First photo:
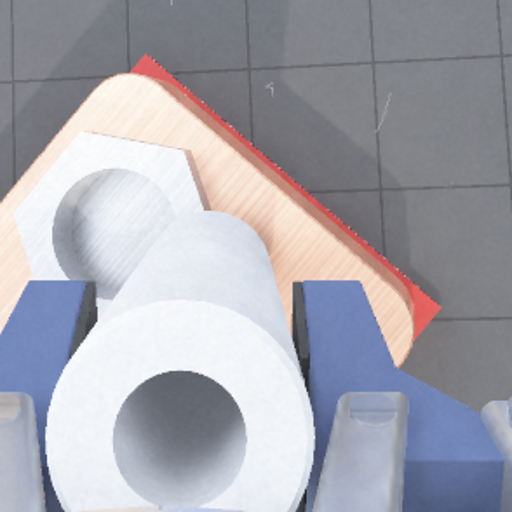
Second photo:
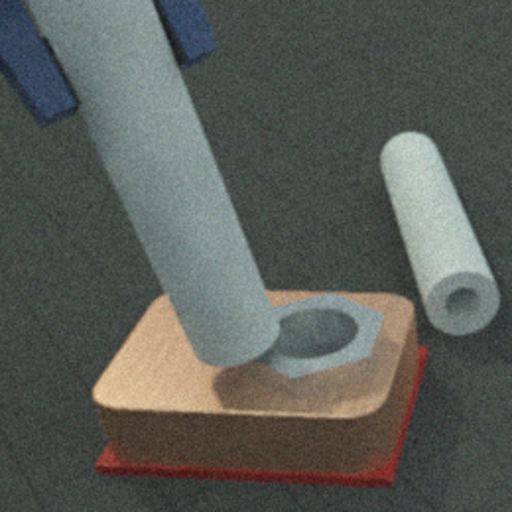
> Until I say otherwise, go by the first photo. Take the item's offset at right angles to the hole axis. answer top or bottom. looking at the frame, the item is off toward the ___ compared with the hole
bottom
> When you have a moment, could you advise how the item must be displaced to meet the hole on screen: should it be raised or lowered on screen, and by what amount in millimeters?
Raised, 7.1 mm
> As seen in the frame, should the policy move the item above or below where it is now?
Above
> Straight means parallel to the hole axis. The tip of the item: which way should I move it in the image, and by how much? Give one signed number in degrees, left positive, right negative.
-9°
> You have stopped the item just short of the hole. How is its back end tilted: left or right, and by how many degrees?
Right, 9°
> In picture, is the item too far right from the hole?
Yes
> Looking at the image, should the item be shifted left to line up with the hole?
Yes
